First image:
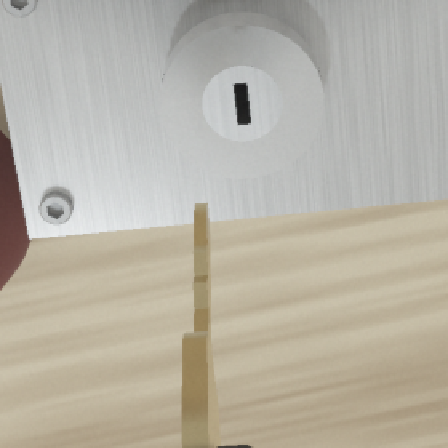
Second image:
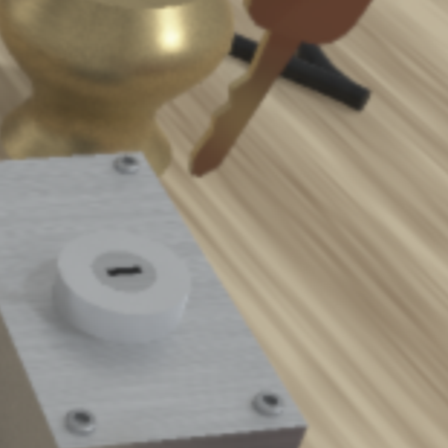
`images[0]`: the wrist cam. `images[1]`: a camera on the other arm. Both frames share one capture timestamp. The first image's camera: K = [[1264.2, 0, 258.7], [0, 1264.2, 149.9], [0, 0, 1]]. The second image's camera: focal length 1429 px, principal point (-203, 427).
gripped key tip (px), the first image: (201, 208)
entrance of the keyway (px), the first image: (242, 103)
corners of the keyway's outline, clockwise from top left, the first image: (232, 83), (247, 82), (251, 123), (237, 125)
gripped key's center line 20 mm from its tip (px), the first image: (202, 317)
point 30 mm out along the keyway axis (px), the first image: (244, 182)
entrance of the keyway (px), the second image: (124, 271)
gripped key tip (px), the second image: (193, 173)
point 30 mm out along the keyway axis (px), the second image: (159, 137)
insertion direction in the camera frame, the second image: [-0.05, 0.71, 0.70]
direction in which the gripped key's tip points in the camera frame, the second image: [-0.35, 0.70, 0.63]
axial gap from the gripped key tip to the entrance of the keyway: 26.3 mm
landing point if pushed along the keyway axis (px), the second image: (159, 290)
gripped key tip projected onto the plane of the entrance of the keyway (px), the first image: (205, 136)
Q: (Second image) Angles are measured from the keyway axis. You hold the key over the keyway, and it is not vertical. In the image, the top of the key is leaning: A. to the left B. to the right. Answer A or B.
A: B
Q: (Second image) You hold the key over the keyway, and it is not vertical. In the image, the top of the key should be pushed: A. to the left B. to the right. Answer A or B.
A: A
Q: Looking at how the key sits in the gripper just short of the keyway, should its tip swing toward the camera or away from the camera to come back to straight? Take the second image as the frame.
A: Its tip should swing 8° away from the camera.
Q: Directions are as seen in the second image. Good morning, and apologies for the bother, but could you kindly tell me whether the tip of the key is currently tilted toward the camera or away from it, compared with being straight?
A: Toward
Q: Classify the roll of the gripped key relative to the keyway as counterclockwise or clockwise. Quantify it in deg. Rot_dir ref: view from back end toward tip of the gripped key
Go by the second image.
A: 2° clockwise
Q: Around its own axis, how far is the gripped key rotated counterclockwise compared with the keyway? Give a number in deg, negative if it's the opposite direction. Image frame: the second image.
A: -2
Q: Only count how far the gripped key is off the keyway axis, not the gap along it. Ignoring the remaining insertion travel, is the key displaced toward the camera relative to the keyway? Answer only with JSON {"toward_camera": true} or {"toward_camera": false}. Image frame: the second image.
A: {"toward_camera": true}
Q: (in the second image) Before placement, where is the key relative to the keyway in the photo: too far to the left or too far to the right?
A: It's too far to the right.
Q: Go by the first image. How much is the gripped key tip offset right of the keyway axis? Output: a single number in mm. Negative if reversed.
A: -5.7
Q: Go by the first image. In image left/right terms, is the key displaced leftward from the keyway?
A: Yes
